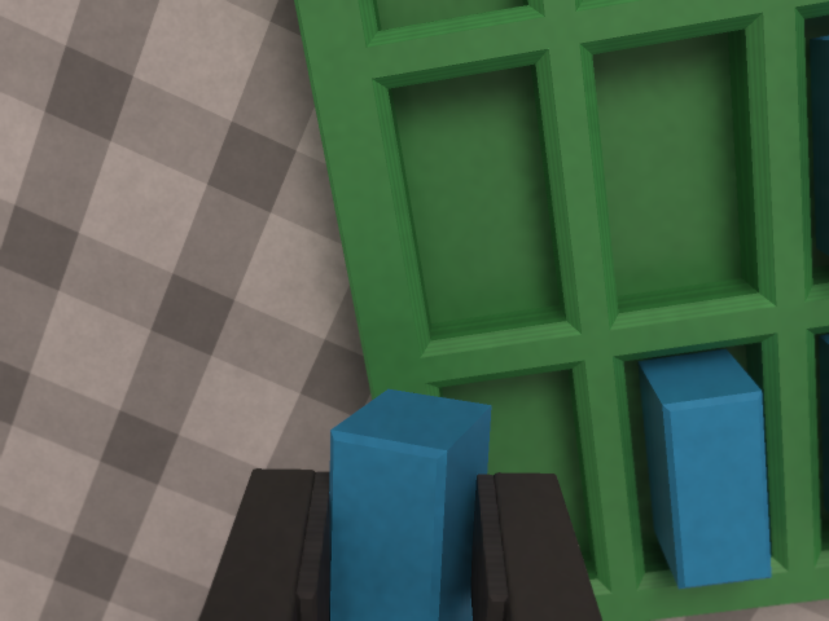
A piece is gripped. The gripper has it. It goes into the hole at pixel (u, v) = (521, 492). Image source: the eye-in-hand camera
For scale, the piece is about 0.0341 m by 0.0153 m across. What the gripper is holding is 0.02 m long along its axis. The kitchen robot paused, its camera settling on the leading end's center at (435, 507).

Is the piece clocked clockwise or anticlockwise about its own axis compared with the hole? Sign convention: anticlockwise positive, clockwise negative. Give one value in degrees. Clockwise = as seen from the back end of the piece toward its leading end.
-11
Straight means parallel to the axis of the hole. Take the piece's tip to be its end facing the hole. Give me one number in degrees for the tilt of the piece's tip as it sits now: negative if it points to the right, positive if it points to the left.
-19°
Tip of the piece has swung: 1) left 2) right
2
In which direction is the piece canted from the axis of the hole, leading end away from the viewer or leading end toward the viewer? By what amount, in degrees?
8 degrees away
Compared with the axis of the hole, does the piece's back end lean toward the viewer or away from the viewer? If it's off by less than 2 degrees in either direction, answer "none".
Toward
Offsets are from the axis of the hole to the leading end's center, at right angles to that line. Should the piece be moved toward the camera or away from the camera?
away from the camera
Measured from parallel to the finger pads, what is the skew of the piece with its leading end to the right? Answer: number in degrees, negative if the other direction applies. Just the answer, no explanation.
21
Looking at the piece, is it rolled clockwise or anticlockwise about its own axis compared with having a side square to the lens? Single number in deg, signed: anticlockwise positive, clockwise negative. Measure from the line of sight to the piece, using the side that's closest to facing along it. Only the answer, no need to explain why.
34
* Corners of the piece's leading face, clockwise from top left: (396, 394), (486, 408), (473, 618), (388, 597)
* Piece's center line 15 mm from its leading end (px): (396, 552)
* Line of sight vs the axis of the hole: 30 degrees
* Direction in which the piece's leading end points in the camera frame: [0.36, -0.19, 0.91]
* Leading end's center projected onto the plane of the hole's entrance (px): (436, 435)
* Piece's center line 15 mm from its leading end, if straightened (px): (434, 567)
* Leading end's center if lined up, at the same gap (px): (535, 572)
